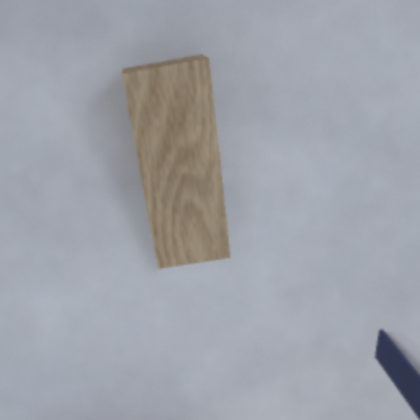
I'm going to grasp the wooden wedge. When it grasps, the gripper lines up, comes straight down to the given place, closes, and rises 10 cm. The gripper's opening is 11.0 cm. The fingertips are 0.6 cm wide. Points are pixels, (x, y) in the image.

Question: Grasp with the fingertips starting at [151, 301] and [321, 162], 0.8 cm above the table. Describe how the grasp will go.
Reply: A finger catches its edge, and pushes it aside.
